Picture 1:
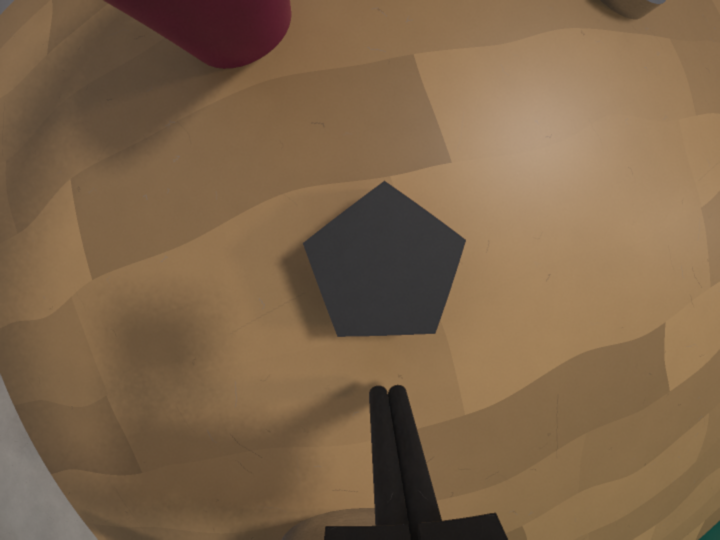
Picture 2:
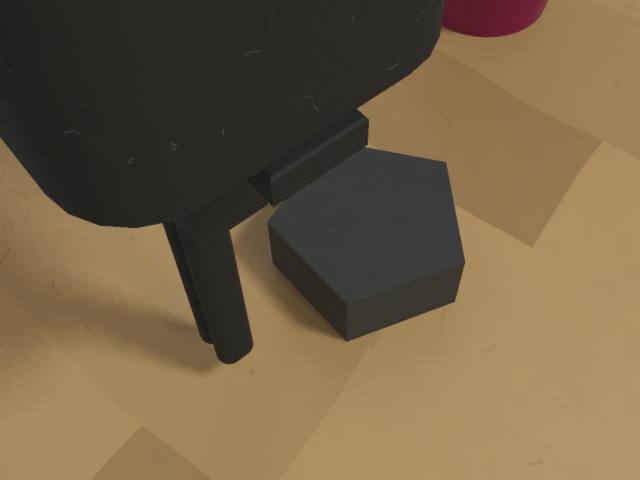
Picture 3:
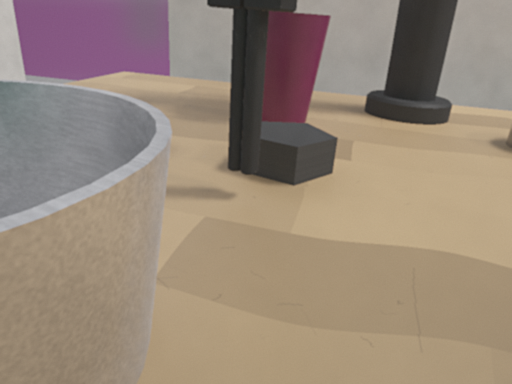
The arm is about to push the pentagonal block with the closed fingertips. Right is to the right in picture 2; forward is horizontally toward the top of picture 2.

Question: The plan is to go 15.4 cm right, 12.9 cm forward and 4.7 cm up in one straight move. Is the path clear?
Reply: No
